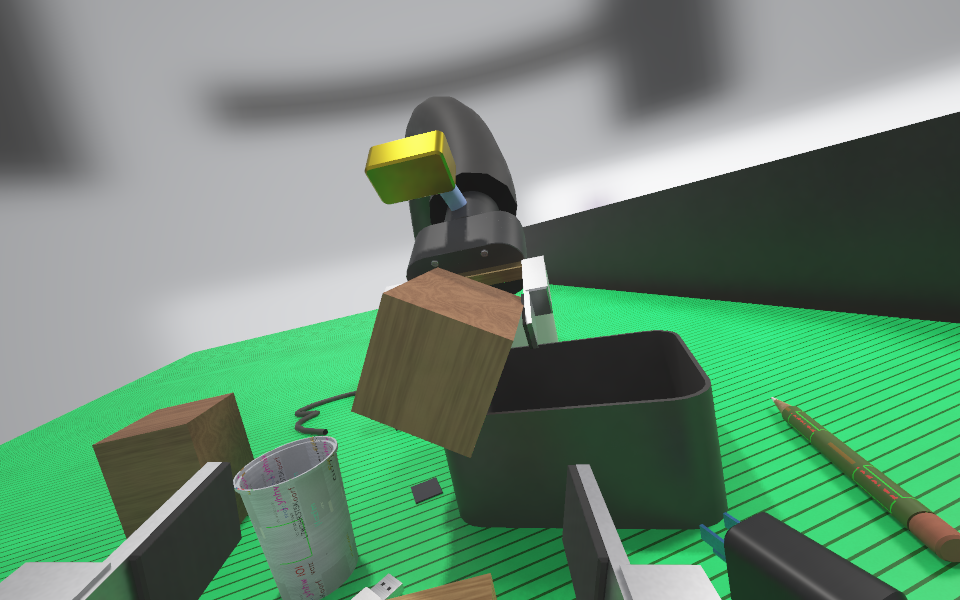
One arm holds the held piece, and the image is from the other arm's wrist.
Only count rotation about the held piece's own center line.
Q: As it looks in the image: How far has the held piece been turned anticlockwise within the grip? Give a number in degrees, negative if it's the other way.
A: -30
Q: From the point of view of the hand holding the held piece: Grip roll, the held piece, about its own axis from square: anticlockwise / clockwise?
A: anticlockwise
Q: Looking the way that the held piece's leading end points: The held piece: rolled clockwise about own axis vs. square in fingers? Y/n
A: no
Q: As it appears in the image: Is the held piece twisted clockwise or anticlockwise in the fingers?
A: clockwise
